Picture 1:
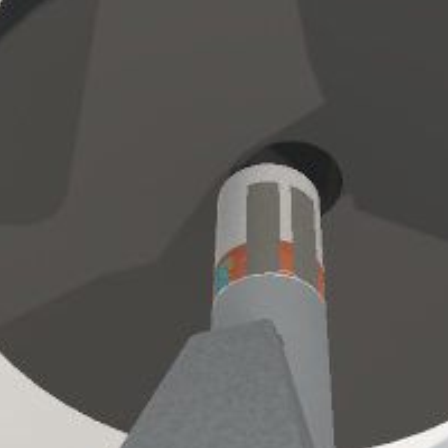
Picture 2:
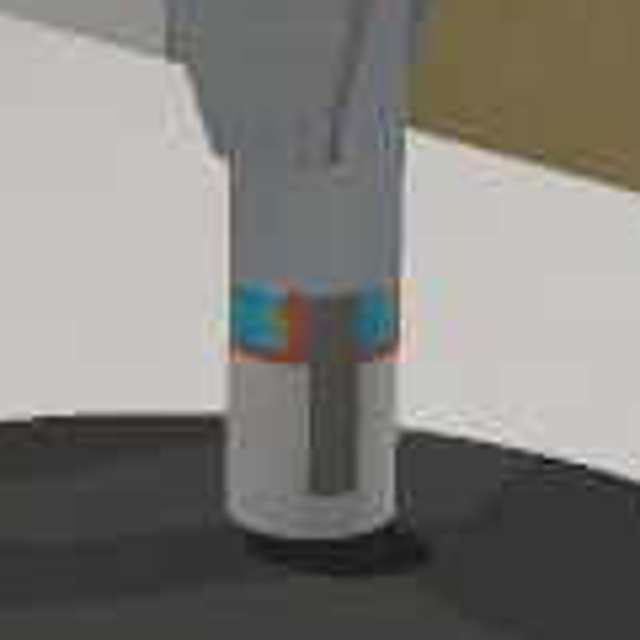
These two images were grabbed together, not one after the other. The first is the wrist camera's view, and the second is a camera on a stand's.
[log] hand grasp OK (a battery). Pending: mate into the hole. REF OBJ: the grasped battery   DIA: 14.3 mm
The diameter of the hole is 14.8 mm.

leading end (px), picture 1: (268, 202)
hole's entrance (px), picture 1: (290, 184)
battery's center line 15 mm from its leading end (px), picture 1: (268, 277)
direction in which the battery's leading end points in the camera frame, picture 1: [0.00, -0.75, 0.66]
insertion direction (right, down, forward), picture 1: [0.01, -0.72, 0.70]
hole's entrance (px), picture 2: (346, 549)
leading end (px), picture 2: (310, 512)
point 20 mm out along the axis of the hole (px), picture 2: (356, 323)
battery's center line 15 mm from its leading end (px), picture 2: (313, 344)
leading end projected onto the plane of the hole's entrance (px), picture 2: (309, 544)
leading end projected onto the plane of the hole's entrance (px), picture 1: (268, 190)
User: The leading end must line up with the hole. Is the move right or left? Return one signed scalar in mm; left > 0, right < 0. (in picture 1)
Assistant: -3.2
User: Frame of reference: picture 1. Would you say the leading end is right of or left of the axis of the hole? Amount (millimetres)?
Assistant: 3.2 mm left
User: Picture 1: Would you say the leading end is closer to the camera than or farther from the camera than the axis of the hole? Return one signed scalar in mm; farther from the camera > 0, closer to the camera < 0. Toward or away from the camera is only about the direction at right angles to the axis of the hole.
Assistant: +0.9
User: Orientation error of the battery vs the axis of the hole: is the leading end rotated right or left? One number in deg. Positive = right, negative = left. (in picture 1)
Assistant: 0
